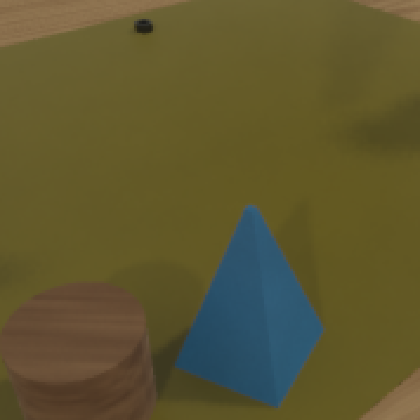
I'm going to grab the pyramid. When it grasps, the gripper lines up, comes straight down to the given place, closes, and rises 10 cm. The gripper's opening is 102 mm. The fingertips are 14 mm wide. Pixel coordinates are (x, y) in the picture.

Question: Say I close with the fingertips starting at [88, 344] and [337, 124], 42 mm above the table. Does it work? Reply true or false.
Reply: true
